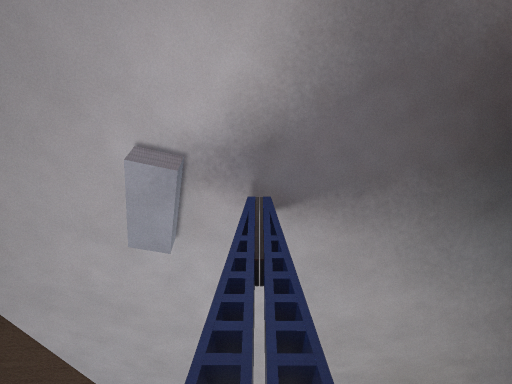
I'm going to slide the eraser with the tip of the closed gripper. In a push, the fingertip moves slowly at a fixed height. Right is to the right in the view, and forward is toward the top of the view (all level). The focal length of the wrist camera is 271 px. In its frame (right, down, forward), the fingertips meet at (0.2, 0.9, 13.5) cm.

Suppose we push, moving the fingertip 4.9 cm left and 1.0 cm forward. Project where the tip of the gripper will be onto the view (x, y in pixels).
(155, 192)

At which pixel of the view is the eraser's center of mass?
(154, 205)

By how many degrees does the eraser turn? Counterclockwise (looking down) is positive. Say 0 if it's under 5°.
23

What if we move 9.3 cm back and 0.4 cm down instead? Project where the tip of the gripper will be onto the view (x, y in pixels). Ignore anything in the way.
(258, 305)
